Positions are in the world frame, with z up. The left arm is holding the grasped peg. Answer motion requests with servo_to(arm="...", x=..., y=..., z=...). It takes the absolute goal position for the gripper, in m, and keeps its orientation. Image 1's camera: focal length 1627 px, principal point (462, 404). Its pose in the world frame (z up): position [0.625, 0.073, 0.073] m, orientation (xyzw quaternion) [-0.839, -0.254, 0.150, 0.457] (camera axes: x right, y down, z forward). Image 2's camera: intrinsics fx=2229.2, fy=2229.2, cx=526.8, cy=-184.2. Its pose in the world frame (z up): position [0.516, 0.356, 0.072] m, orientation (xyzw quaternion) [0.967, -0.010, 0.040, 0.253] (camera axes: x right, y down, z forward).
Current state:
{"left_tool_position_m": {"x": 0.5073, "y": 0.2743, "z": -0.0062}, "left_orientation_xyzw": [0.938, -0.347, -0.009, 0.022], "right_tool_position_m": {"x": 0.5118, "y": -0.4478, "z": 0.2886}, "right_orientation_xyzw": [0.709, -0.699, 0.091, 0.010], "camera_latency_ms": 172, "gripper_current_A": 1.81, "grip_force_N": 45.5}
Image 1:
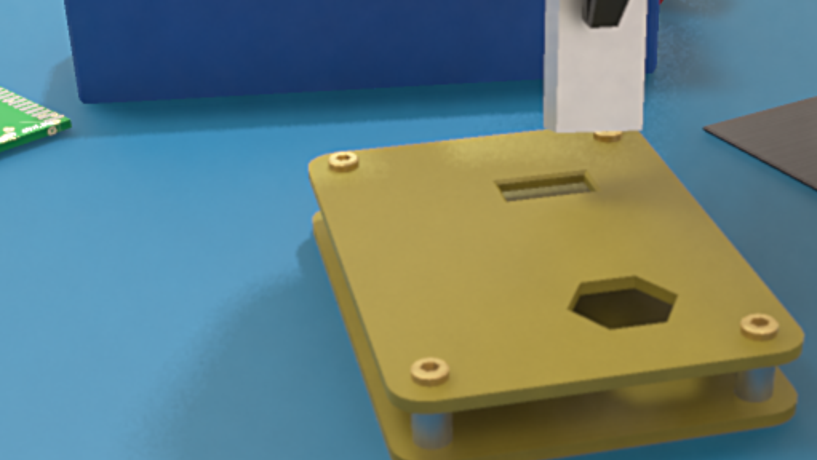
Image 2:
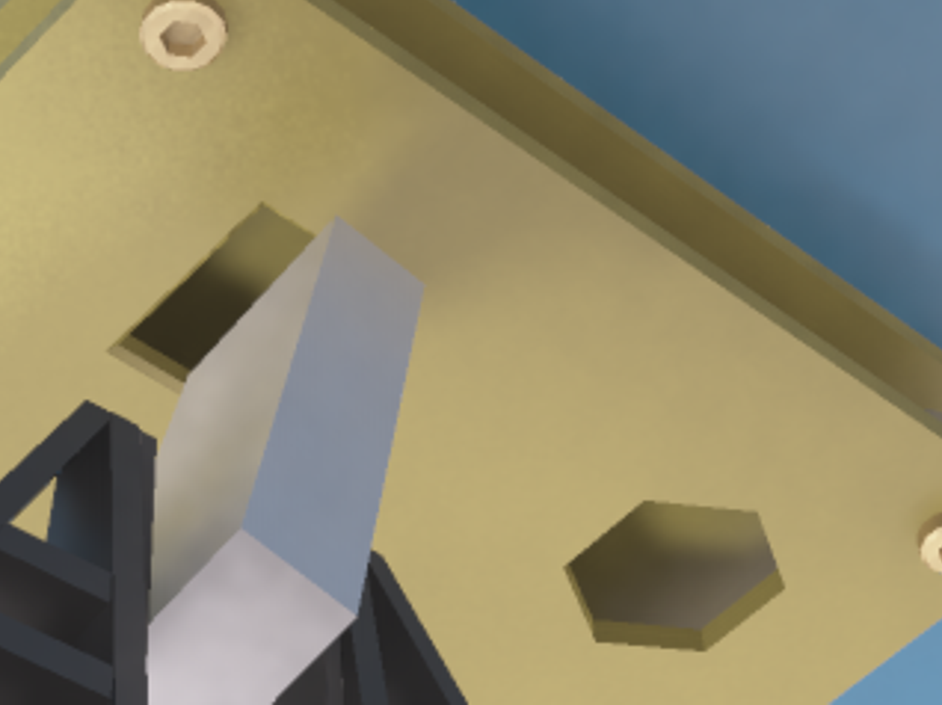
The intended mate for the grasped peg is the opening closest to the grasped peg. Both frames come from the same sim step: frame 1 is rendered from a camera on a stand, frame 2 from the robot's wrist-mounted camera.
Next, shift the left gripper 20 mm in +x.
servo_to(arm="left", x=0.5273, y=0.2743, z=-0.0062)
